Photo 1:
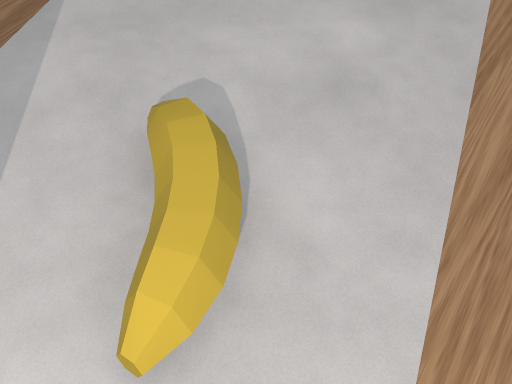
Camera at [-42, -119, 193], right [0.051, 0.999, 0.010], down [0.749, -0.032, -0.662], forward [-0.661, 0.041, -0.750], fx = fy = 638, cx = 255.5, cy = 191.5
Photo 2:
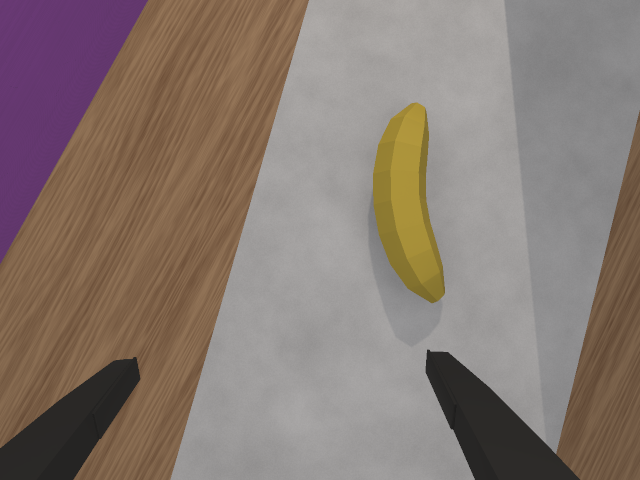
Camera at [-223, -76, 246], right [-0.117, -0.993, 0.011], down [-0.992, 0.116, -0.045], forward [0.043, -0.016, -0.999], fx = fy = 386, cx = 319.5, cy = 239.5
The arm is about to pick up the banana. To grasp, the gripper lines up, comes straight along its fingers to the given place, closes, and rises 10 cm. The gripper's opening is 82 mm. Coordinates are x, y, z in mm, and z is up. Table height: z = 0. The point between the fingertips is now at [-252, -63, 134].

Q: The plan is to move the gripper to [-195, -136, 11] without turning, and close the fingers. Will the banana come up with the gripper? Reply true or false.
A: true
